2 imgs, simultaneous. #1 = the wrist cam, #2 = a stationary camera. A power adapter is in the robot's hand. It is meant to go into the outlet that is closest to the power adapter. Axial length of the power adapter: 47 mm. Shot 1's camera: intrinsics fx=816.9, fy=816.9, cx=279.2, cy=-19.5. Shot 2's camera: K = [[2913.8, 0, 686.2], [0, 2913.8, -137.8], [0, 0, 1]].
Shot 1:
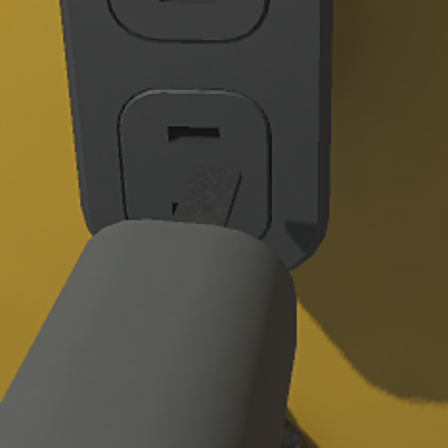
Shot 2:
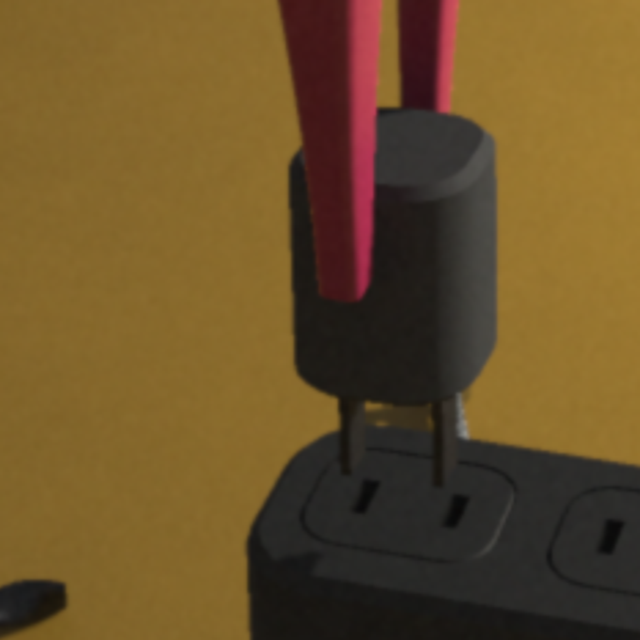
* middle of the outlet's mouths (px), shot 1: (195, 173)
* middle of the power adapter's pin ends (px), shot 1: (220, 210)
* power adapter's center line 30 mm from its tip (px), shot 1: (157, 399)
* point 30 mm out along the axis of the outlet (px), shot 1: (151, 326)
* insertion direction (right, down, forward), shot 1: [0.06, -0.34, 0.94]
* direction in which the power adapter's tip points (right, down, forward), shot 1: [0.14, -0.37, 0.92]
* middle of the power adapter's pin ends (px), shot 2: (399, 470)
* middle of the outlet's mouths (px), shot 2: (409, 503)
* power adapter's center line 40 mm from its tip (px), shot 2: (393, 197)
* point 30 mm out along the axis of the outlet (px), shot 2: (407, 316)
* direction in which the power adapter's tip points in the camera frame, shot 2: [-0.02, 0.94, 0.34]
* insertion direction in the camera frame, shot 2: [-0.03, 0.91, 0.42]
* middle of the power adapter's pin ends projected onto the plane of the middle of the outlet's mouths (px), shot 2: (399, 525)
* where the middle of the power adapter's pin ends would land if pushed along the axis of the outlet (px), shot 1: (228, 173)
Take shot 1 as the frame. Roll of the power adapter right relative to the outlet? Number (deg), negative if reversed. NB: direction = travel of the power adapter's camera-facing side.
0
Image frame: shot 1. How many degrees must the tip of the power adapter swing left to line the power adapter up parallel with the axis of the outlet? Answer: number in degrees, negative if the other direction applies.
4
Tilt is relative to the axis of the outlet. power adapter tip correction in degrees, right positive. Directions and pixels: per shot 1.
-4
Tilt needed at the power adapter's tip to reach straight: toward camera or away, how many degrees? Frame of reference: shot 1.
Away, 3°
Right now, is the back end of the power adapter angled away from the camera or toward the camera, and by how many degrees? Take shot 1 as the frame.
Away from the camera, 3 degrees
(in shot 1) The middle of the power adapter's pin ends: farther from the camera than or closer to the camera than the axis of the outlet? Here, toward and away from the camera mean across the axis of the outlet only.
closer
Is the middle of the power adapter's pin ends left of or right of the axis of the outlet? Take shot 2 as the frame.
left
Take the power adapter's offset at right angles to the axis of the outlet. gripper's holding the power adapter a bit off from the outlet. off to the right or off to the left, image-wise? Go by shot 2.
to the left
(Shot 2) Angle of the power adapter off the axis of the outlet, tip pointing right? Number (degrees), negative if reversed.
1
